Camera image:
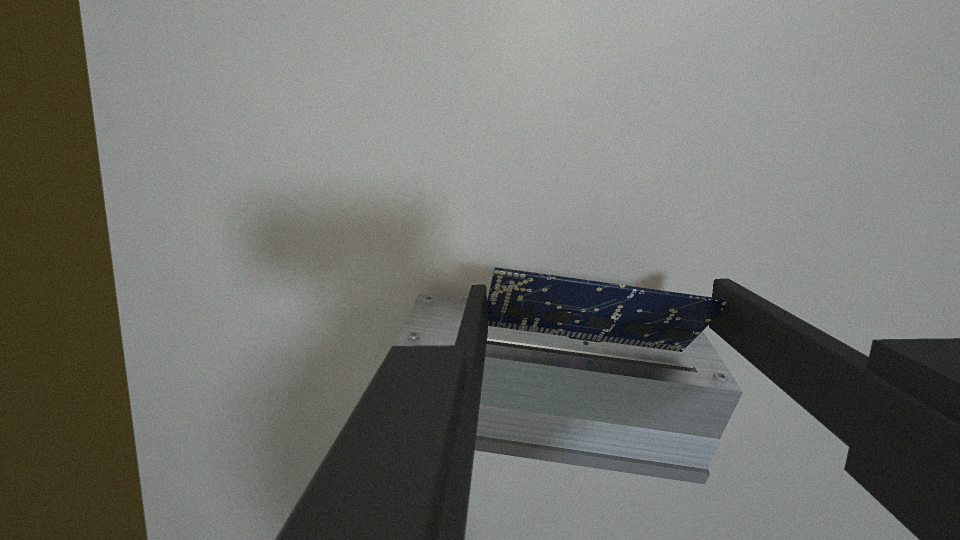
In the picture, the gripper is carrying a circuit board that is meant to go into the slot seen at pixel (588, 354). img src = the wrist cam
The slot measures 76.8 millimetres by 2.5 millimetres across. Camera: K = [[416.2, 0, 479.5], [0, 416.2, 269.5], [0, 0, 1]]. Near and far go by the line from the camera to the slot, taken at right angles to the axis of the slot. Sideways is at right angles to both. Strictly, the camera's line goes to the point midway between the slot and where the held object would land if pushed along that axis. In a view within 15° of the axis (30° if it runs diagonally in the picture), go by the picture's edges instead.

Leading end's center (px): (582, 337)
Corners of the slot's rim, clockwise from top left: (486, 339), (691, 366), (693, 371), (486, 343)
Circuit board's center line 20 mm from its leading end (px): (600, 306)
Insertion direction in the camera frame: [-0.09, 0.89, 0.45]
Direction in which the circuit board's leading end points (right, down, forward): [-0.11, 0.63, 0.77]
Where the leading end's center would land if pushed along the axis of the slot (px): (580, 344)

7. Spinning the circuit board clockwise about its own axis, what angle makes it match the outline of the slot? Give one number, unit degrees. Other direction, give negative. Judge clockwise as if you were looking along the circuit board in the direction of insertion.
3.2

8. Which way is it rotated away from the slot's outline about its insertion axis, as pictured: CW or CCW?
CCW

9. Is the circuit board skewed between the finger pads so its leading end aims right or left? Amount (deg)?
10.7° left

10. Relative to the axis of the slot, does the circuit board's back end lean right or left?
Right

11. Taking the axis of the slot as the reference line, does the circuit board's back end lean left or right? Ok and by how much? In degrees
9.7° right

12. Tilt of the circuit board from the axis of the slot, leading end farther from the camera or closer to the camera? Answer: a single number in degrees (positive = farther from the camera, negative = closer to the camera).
21.4

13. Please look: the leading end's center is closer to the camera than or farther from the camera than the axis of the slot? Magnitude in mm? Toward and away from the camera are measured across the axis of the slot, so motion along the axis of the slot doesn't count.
5.0 mm farther

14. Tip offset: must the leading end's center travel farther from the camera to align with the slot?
No

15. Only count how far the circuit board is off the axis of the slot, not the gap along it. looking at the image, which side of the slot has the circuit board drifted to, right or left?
left

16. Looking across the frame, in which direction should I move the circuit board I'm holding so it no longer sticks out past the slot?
To the right.
